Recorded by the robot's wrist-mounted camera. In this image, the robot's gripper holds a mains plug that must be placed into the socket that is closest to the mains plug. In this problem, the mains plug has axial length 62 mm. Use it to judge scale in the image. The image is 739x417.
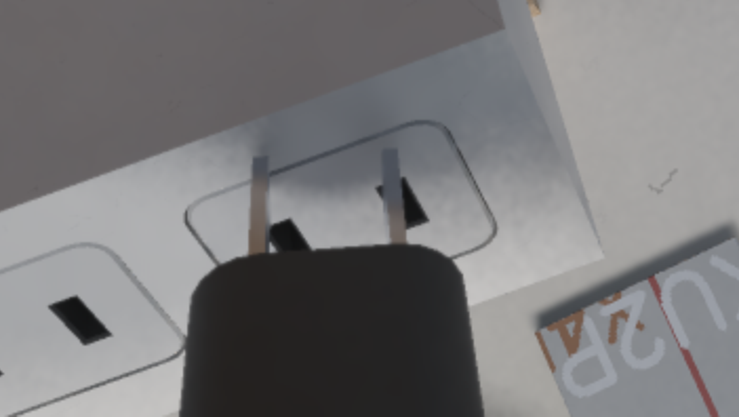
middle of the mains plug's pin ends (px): (326, 174)
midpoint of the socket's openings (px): (346, 224)
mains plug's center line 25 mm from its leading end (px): (331, 376)
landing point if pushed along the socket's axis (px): (324, 160)

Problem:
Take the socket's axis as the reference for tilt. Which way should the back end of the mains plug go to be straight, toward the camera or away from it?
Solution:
Away from the camera, by 8.5°.

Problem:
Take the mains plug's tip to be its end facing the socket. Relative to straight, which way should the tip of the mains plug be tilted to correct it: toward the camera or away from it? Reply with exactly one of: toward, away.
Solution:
toward

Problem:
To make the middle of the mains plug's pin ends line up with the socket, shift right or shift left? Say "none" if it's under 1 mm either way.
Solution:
right

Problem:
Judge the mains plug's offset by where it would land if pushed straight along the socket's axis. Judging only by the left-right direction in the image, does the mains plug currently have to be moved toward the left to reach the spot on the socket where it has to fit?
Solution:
No

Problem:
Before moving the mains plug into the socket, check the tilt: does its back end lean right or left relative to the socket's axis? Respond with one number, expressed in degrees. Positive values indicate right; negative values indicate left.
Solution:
-2.7

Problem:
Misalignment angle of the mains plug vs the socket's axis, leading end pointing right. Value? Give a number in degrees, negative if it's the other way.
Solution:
2.7

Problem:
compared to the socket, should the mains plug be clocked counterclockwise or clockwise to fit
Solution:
counterclockwise

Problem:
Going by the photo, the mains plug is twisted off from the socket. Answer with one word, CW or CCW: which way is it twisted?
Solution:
CW

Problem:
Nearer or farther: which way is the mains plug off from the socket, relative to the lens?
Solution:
Nearer

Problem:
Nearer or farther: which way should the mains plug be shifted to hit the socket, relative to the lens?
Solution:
Farther
